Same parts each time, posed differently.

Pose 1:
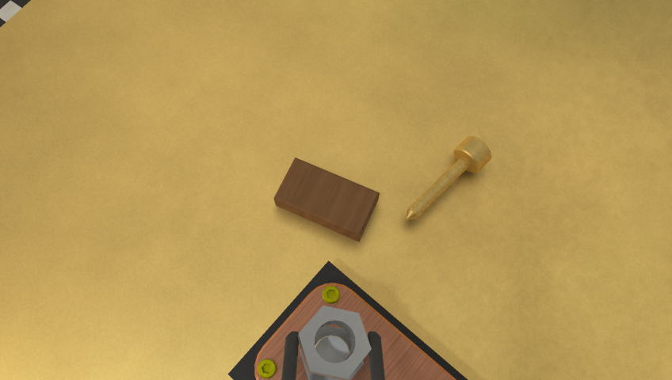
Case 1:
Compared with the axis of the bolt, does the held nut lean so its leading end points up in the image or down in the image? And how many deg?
0°

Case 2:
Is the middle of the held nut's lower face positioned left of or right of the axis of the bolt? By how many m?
0.0000 m

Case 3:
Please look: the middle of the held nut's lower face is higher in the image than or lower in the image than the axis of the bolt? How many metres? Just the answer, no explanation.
higher, 0.0022 m

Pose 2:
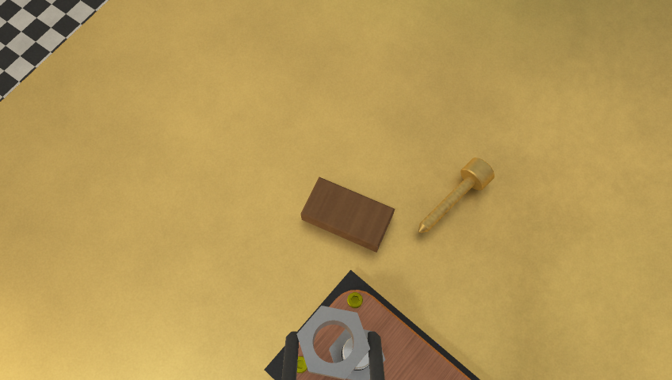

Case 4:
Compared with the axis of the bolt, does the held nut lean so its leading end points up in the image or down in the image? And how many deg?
0°

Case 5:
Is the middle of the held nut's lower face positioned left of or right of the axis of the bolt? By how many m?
left, 0.0077 m

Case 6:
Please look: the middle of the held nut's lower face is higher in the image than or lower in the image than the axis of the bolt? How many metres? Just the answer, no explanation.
lower, 0.0004 m

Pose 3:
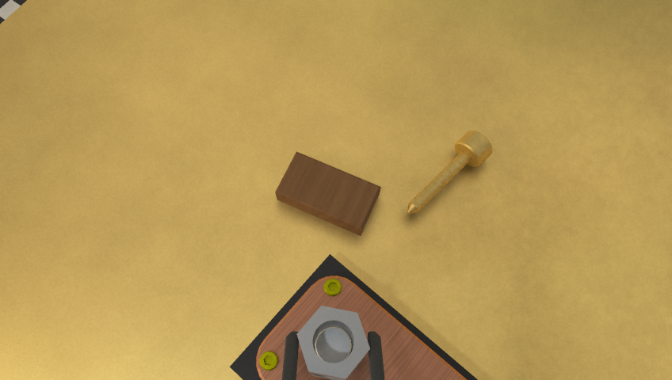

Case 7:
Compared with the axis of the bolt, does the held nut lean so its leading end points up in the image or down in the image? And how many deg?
0°

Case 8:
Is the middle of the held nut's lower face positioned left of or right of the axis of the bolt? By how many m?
0.0000 m

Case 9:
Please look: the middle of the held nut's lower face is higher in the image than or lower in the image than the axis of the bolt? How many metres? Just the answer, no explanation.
0.0000 m

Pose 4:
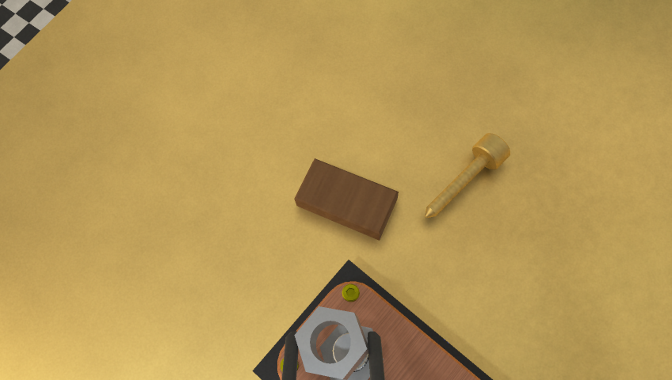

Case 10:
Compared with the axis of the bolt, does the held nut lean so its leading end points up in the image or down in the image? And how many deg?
up, 1°

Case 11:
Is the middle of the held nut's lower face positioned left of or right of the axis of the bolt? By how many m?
left, 0.0038 m

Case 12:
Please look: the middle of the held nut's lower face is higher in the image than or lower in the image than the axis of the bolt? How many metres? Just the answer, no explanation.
higher, 0.0012 m

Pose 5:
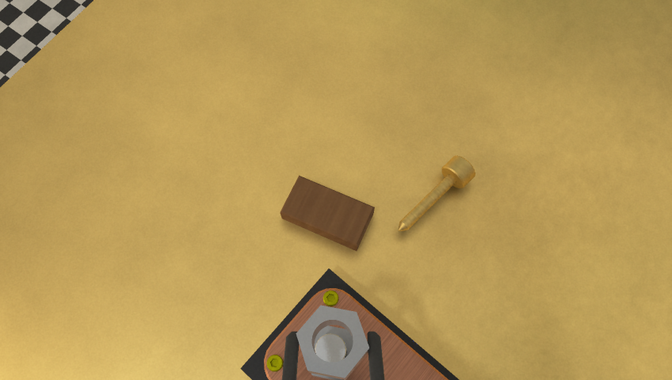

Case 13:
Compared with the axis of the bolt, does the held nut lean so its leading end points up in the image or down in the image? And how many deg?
down, 1°

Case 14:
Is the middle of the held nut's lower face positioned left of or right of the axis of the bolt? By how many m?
right, 0.0012 m

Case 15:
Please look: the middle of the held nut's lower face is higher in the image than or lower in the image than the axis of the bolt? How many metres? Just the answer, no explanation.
lower, 0.0011 m
